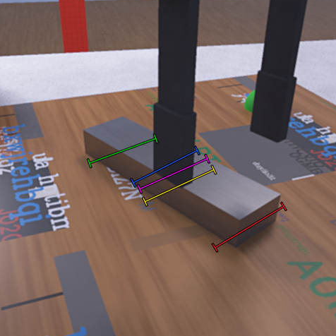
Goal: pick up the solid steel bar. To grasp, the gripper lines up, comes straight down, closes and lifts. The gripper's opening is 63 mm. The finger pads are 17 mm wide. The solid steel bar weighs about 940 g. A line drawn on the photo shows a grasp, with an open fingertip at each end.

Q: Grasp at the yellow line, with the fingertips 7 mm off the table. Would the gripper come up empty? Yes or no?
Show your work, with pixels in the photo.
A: Open fingertips: (145, 201) and (213, 169)
Way in: clear.
The fingers overlap it by 14 mm from their tips.
Width at the pads: 38 mm
Once gripped, the pads press on it head-on.
Weight: about 940 g
Center of mass: (169, 171), 14 mm horizontally from the middle of where it's gripped
The pads can hold that.
Answer: No
